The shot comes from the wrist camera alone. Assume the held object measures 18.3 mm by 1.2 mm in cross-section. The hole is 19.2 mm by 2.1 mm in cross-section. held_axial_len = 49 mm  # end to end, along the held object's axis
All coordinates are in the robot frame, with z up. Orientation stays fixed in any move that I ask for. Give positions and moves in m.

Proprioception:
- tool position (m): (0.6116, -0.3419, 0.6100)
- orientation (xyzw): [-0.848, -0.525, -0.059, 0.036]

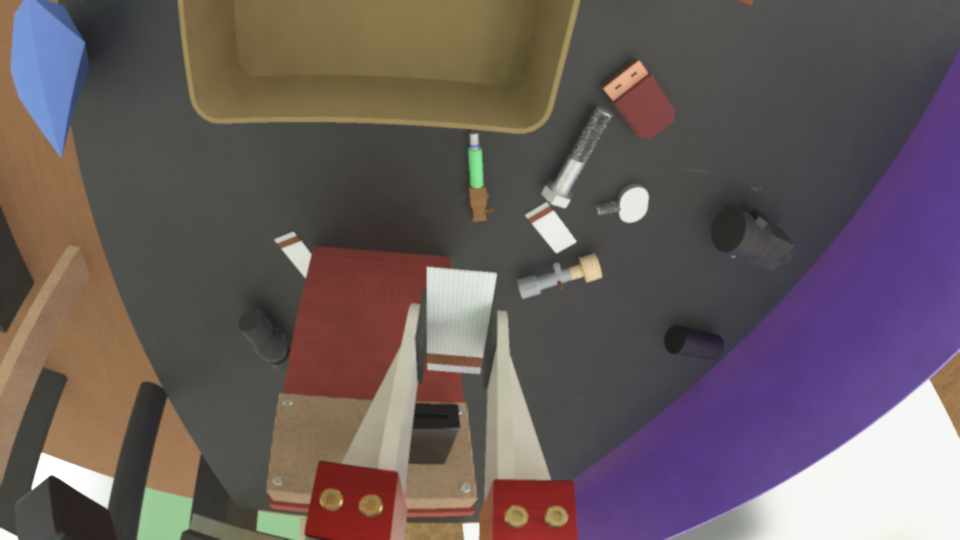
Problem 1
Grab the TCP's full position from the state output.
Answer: (0.6116, -0.3419, 0.6100)
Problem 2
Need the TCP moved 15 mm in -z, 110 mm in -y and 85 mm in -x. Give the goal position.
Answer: (0.5266, -0.4519, 0.5950)
